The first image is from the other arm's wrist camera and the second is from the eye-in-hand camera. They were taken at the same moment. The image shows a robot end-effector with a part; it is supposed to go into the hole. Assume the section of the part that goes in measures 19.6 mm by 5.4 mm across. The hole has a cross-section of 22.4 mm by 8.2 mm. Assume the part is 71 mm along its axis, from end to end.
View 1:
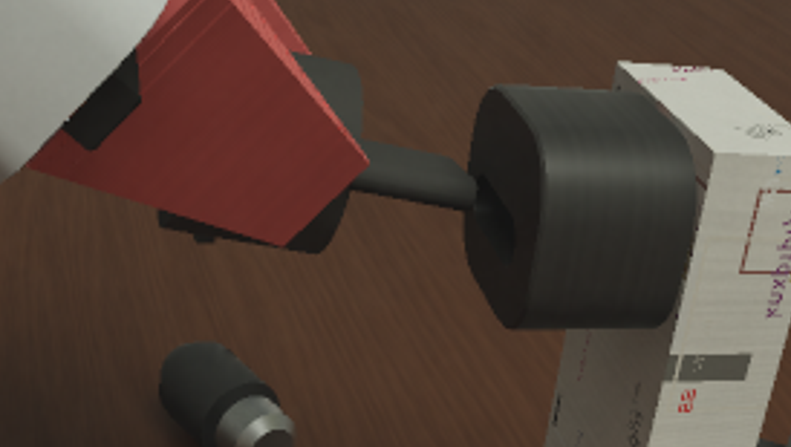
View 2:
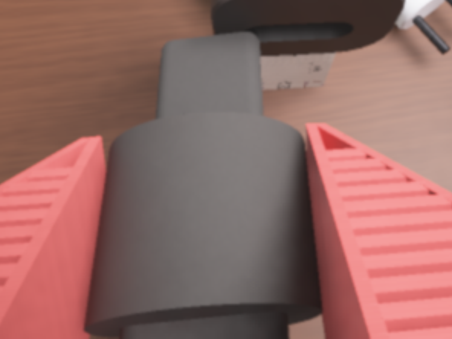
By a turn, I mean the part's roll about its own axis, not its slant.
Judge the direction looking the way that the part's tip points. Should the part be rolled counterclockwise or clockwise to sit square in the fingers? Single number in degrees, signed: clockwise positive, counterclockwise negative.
7.6

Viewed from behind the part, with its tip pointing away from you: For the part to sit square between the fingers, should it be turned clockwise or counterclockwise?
clockwise

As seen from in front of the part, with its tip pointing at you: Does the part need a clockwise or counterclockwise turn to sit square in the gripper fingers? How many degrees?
7.6° counterclockwise

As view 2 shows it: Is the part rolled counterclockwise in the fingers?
yes
